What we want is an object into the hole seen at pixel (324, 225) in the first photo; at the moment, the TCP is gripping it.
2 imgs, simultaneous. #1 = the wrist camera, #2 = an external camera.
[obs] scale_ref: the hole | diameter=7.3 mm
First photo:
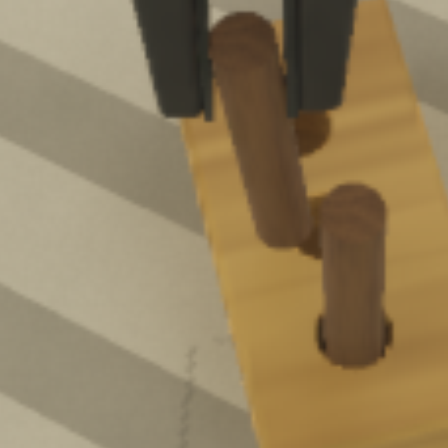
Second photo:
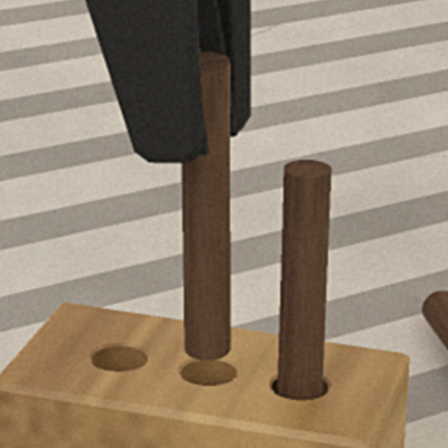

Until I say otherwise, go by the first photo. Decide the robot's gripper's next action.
Tilt the object's top 3 deg right, pivoting on its leading end. Shift the object 4 mm right and 2 mm to the far side. Then push it straight in.
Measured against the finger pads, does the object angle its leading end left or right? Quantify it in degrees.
Right, 5 deg
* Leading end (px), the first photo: [283, 223]
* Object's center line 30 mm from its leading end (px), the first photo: [252, 89]
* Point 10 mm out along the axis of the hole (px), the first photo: [322, 185]
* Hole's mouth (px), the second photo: [208, 370]
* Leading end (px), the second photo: [207, 348]
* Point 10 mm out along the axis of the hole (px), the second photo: [209, 301]
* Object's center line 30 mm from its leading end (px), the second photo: [205, 130]
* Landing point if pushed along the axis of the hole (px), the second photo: [207, 388]
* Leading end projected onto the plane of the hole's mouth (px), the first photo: [285, 245]
